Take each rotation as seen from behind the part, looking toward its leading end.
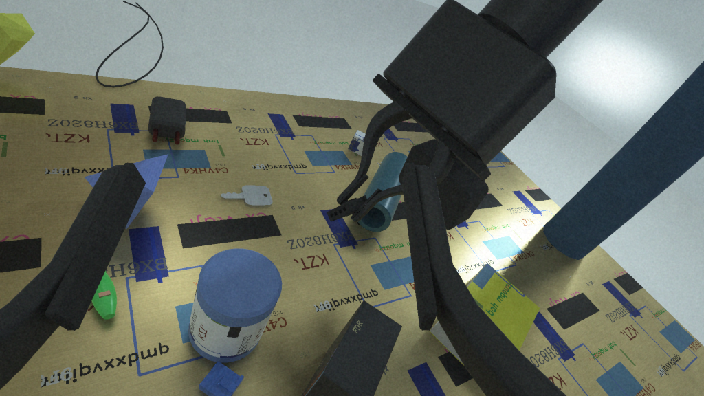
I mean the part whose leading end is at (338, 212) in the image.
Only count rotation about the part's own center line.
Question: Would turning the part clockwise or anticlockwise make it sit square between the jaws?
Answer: Clockwise
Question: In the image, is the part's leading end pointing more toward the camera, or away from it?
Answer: Toward
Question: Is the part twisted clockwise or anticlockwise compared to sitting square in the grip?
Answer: Anticlockwise
